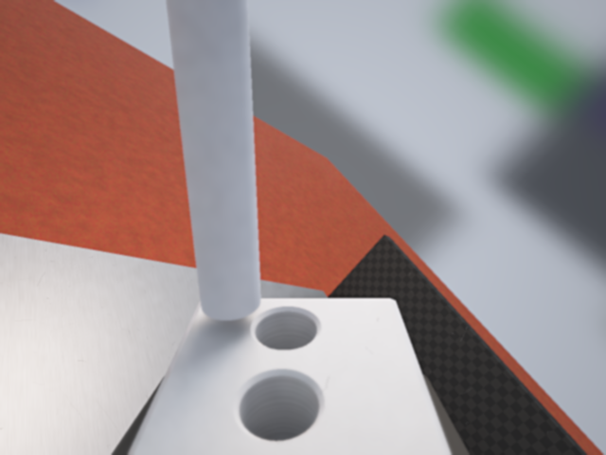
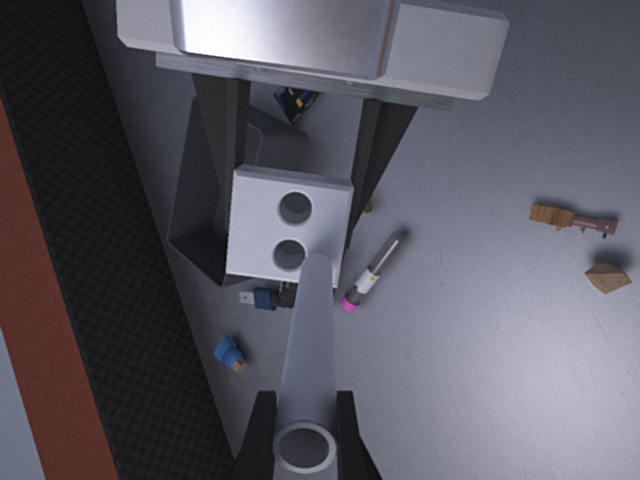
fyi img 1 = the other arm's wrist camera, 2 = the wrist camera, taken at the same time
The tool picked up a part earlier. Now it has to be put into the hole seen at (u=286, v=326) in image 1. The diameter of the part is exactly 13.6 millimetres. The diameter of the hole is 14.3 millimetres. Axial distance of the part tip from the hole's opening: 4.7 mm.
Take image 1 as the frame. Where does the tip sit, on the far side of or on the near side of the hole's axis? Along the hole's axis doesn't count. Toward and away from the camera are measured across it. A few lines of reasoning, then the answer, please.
Image 1: tip at (231, 302), hole at (286, 326)
Image 2: tip at (316, 268), hole at (289, 255)
Let g be the gap along the axis, d the offset away from image 1's camera, and s the offset to the right in image 1
s ≈ -12.1 mm
In image 1 it looks 5.9 mm out along the axis: 0.8 g + 0.6 d + 0.05 s = 5.9
In image 2 it looks 2.9 mm out along the axis: 0.34 g + 0.91 d + 0.23 s = 2.9
Solving: g = 4.8 mm, d = 4.5 mm
=> far side
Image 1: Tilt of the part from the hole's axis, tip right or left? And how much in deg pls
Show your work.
Tip at (231, 302)
50 mm back along its center line: (212, 67)
If it were straight, that would be at (208, 67)
The difference has a component of 4.1 px right
At about 5.64 px/mm, that's 4.1 / 5.64 = 0.7 mm
Its tail end leans asin(0.7 / 50) = 1° that way, so its tip points left
=> left, 1°
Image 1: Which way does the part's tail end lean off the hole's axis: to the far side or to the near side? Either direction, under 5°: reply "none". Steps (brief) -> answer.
If it were straight, the part would be seen about 57° from end-on
It's seen about 57° from end-on
Its tail end leans 57 - 57 = 0°
=> none
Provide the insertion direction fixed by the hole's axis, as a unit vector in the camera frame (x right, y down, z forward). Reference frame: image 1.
[0.01, 0.92, 0.39]
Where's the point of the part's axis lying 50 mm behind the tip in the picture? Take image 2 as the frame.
(312, 324)
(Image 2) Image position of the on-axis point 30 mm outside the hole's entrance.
(283, 282)
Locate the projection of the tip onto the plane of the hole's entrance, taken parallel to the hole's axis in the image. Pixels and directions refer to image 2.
(316, 264)
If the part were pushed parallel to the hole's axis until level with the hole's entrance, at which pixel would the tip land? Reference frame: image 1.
(232, 319)
